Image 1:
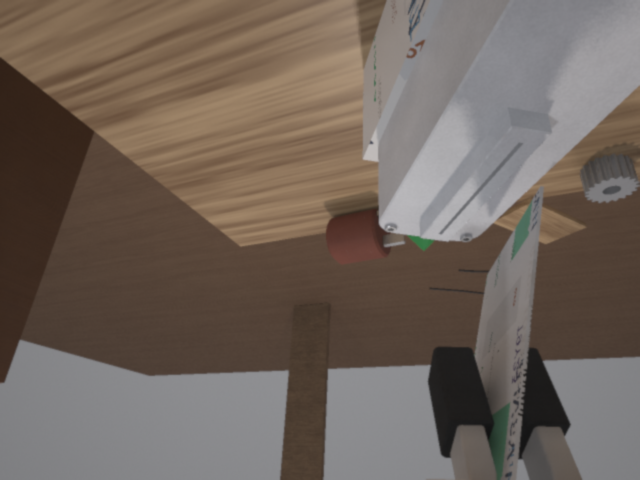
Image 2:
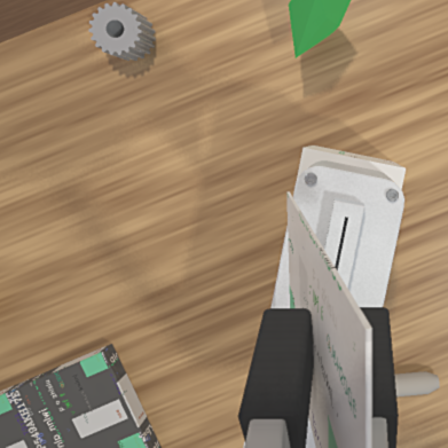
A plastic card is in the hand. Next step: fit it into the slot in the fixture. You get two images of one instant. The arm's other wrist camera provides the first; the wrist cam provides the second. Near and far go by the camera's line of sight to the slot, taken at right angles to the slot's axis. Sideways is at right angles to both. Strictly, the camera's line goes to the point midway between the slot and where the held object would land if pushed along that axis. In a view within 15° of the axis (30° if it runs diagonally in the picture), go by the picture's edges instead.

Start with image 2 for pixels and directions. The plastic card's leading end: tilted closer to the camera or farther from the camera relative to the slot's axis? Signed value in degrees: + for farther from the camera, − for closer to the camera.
-1
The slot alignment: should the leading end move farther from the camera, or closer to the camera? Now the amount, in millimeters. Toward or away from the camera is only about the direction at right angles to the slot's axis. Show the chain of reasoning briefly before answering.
Image 2: leading end at (290, 267), slot at (332, 287)
Image 1: leading end at (511, 237), slot at (474, 195)
Let g be the gap along the axis, d the offset away from image 2's camera, and s the offset to the right in image 2
s ≈ -16.6 mm
In image 2 it looks -5.5 mm out along the axis: 0.36 g + 0.92 d + 0.14 s = -5.5
In image 1 it looks 15.4 mm out along the axis: 0.85 g - 0.44 d - 0.29 s = 15.4
Solving: g = 8.9 mm, d = -6.9 mm
So: farther, 6.9 mm
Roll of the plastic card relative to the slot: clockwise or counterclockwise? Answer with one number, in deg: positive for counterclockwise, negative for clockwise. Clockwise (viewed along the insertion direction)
13
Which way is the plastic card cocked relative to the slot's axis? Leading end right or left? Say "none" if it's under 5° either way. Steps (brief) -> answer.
Leading end at (290, 267)
50 mm back along its center line: (318, 353)
If it were straight, that would be at (257, 341)
The difference has a component of 62.3 px right
At about 4.45 px/mm, that's 62.3 / 4.45 = 14.0 mm
Its tail end leans asin(14.0 / 50) = 16° that way, so its leading end points left
So: left
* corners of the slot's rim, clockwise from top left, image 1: (516, 144), (521, 145), (442, 233), (439, 232)
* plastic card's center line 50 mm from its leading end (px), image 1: (492, 380)
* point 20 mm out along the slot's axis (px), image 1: (480, 251)
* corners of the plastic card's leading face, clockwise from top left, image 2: (286, 195), (289, 195), (293, 335), (290, 336)
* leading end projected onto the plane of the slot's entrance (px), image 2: (293, 259)
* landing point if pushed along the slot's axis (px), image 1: (507, 214)
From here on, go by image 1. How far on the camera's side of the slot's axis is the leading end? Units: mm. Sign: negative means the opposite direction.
-15.2
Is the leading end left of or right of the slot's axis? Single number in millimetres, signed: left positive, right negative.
-9.5
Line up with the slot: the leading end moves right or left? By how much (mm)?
left, 9.5 mm
